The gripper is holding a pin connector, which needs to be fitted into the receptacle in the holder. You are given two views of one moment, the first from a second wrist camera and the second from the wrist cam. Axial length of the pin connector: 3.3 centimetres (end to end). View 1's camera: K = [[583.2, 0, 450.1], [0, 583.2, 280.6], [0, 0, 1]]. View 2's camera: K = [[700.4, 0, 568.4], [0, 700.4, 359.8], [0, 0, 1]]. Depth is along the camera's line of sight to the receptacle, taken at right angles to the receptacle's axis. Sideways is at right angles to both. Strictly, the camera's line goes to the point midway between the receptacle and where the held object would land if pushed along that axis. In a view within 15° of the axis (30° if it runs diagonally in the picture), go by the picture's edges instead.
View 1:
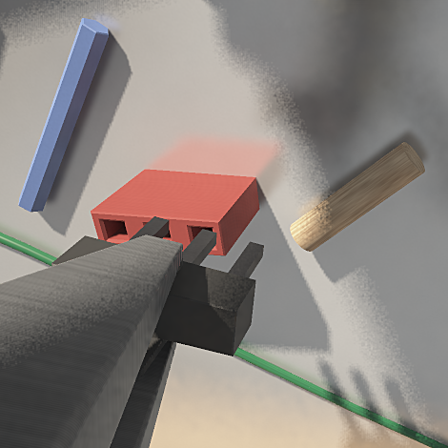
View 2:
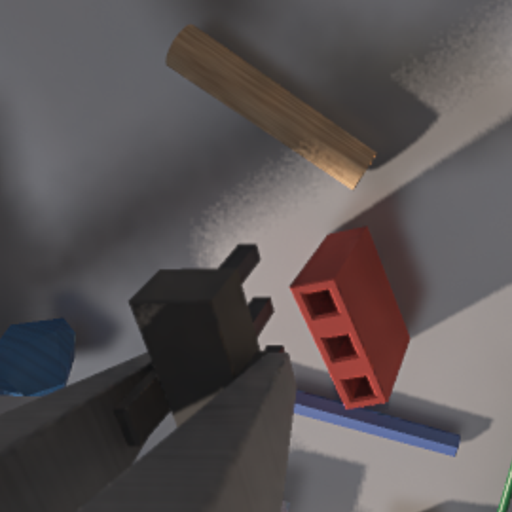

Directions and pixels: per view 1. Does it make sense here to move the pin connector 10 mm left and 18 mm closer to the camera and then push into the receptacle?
No. That move goes the wrong way. Swing the pin connector's back end 2 degrees closer to the camera, pivoting on its leading end. Turn it 12 degrees counterclockwise, as seen from its back end. Shift the pin connector 10 mm left and 18 mm farther from the camera. Then guide it straight in.

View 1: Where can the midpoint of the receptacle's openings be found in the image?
(158,234)

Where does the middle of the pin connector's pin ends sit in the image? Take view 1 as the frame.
(209,236)

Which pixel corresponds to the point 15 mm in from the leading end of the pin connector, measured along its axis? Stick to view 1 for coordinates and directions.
(183,268)

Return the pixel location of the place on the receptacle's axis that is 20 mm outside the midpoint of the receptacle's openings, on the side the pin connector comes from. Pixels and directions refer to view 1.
(121,272)

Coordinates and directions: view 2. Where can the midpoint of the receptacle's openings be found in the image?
(340,348)

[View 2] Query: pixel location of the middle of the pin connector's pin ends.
(263,304)

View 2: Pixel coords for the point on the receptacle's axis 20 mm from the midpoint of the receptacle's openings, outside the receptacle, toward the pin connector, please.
(315,396)

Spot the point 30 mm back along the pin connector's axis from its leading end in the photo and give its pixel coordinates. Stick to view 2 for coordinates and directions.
(208,387)

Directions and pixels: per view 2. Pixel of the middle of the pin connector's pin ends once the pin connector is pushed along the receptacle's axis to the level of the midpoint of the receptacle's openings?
(281,281)

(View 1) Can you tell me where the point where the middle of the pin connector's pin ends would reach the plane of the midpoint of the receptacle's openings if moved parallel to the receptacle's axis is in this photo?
(224,218)
